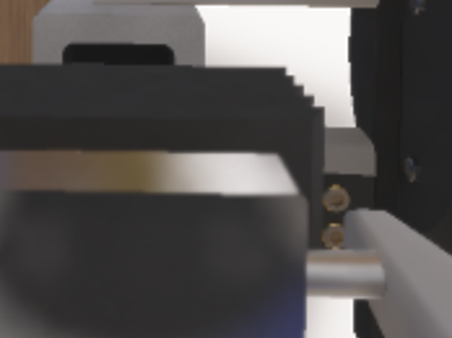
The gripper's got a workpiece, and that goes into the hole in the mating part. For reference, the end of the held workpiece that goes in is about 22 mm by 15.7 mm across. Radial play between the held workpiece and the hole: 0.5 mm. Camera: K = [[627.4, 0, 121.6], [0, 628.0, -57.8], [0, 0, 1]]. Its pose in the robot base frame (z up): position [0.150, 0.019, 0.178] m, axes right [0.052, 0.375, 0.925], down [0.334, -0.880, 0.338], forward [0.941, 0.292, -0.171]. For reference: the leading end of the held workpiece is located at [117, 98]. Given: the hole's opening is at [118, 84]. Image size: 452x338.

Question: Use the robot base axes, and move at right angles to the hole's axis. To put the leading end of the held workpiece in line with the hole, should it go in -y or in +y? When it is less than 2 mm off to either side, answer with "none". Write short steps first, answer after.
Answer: Move right ≈ -0.1 mm, along [0.07, 0.26, 0.96]
Move away from the camera ≈ -0.2 mm, along [0.37, -0.90, 0.22]
y: -0.1 × 0.26 + -0.2 × -0.9 = 0.2 mm
=> none

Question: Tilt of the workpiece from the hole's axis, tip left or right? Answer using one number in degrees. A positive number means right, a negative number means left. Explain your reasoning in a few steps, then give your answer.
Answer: Tip at [117, 98]
50 mm back along its center line: [100, 233]
If it were straight, that would be at [100, 235]
The difference has a component of 0.6 px left
At about 9.2 px/mm, that's 0.6 / 9.2 = 0.1 mm
Its back end leans asin(0.1 / 50) = 0° that way
=> 0

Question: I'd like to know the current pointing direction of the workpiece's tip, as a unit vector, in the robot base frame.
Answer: [0.93, 0.34, -0.16]

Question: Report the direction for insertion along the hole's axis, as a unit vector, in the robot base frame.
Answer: [0.92, 0.35, -0.16]
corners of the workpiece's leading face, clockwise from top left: [73, 67], [160, 68], [160, 129], [73, 128]
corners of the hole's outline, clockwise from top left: [61, 42], [174, 43], [174, 125], [61, 123]
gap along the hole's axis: 9.3 mm
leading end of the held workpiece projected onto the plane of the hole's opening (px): [118, 85]
